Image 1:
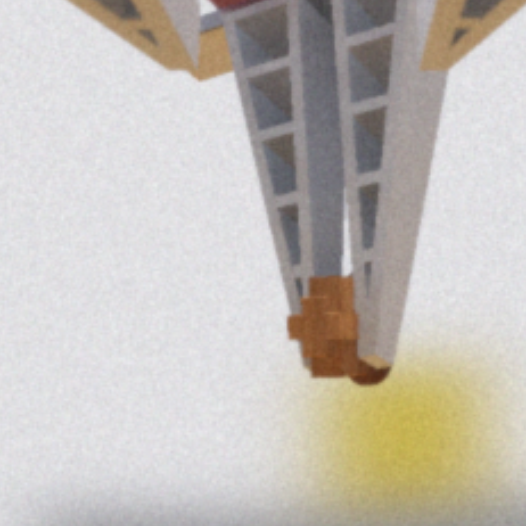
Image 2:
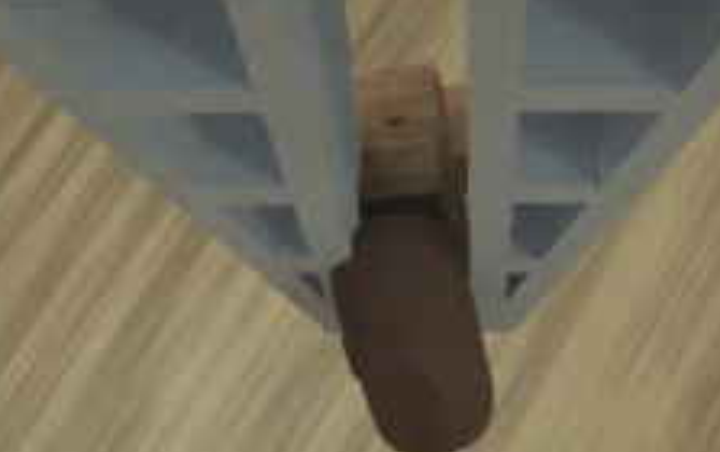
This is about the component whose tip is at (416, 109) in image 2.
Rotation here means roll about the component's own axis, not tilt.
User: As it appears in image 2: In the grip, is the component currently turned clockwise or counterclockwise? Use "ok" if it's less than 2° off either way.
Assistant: counterclockwise

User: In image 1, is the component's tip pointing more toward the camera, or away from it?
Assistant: toward
